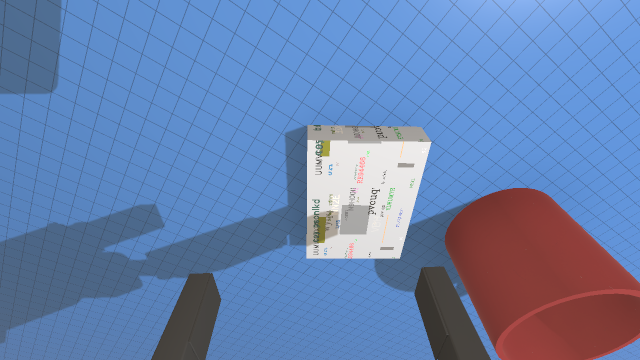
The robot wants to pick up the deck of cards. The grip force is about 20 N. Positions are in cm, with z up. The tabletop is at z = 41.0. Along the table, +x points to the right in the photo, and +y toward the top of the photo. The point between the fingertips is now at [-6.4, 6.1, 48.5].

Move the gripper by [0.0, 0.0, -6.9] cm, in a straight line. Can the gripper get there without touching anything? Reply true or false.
false
